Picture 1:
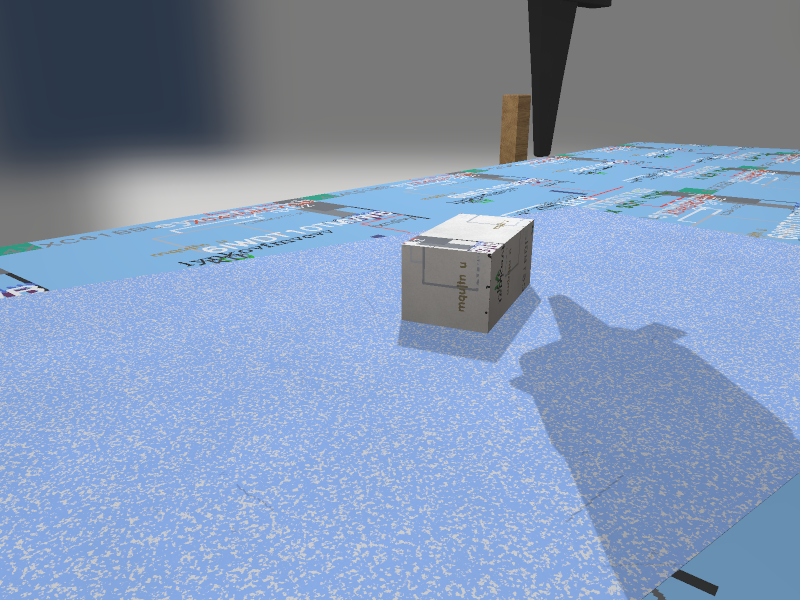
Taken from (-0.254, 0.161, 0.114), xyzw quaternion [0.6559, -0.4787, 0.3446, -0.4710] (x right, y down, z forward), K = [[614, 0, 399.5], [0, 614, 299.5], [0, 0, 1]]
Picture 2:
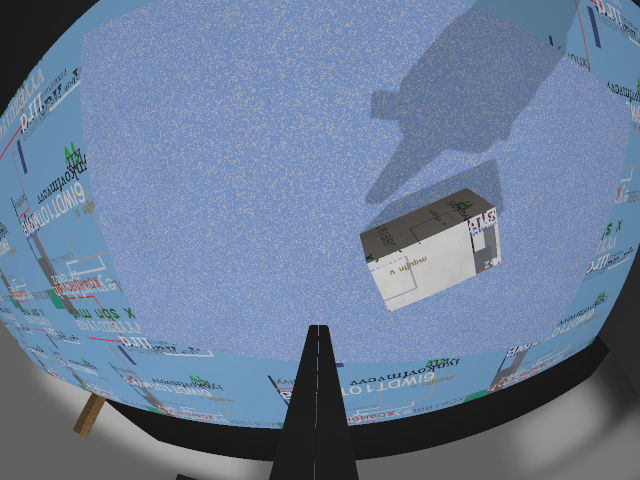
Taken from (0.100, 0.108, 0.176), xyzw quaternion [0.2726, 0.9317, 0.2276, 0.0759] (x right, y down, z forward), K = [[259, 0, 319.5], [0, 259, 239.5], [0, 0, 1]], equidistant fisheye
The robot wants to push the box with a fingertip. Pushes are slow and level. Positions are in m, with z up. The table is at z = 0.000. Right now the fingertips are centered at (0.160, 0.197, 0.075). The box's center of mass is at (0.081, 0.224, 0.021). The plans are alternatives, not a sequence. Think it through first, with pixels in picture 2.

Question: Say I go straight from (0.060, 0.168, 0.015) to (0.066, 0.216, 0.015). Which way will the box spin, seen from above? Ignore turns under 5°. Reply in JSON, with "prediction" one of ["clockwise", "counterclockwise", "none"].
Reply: Center of mass: (431, 248)
Path: (424, 165) to (442, 226)
Looking along the push, its line passes 0.014 m left of the center of mass.
Pushing on the left turns it clockwise.
Answer: {"prediction": "clockwise"}

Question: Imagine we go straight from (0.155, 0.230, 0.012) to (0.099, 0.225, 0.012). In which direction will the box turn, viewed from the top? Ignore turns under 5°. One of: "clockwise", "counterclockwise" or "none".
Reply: Center of mass: (431, 248)
Path: (348, 291) to (408, 254)
Looking along the push, its line passes 0.001 m left of the center of mass.
That leaves almost no lever to turn it.
Answer: none

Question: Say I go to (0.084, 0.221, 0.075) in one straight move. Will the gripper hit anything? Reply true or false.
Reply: Path of the gripper's tip: (318, 327) to (457, 295)
Height above the table: 0.075 m to 0.075 m
Nothing is in the way.
Answer: false
